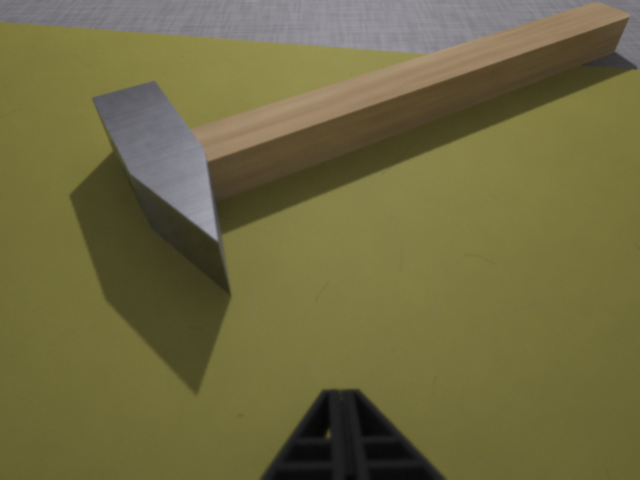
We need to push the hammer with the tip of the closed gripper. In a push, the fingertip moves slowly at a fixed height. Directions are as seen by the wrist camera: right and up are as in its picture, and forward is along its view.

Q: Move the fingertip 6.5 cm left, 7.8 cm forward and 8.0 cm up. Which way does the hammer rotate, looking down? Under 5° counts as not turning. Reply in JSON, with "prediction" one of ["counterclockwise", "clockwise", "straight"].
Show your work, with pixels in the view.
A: The push goes from [340, 407] to [170, 140].
In the view, it goes mostly up.
The center of mass is at [208, 152]. Projected to the push's height, it's at [209, 157].
The push's line passes left of the center of mass.
Pushing up, left of the center of mass, turns it clockwise.
Answer: {"prediction": "clockwise"}
